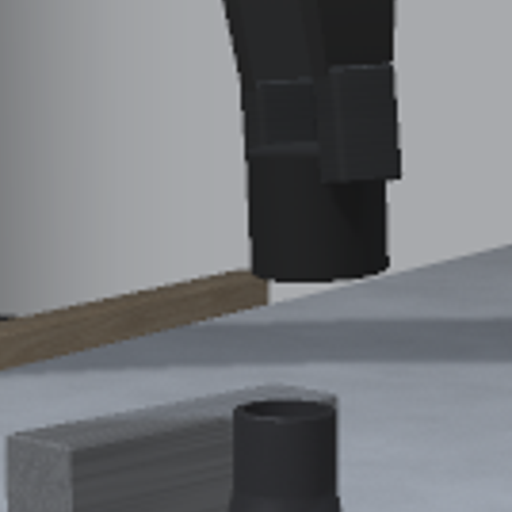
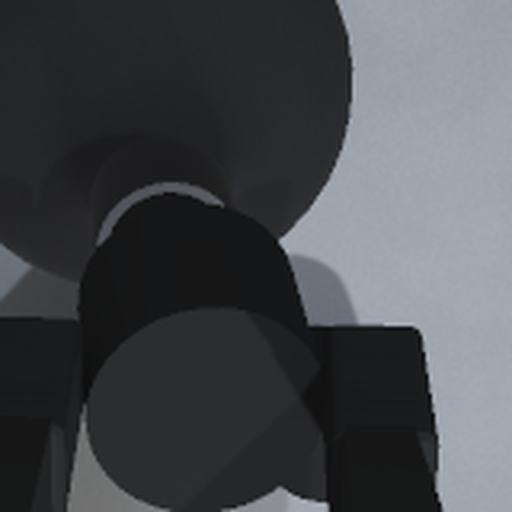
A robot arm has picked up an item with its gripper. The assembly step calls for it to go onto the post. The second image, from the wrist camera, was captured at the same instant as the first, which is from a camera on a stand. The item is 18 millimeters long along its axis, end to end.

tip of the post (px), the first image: [285, 409]
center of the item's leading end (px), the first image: [319, 270]
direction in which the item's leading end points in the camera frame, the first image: [0.05, 0.97, 0.22]
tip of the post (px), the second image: [168, 248]
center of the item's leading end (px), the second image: [186, 297]
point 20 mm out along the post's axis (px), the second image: [184, 343]
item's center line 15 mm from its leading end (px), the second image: [203, 390]
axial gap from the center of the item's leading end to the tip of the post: 21 mm
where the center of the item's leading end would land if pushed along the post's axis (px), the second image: [170, 202]
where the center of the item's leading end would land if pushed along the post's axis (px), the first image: [318, 407]
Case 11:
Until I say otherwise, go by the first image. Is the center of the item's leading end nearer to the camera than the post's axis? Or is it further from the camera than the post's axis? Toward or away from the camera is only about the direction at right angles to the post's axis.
further
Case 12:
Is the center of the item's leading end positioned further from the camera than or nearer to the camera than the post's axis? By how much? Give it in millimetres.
further, 2 mm
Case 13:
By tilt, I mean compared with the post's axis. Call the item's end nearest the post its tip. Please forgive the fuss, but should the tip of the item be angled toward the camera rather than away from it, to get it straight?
Yes
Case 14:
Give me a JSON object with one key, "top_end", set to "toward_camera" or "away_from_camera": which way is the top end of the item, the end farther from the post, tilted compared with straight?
{"top_end": "toward_camera"}
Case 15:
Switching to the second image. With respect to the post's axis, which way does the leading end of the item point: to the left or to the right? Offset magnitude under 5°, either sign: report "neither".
neither
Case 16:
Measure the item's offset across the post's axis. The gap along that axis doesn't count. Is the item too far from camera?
No
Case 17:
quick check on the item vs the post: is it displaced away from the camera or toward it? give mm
toward the camera, 5 mm
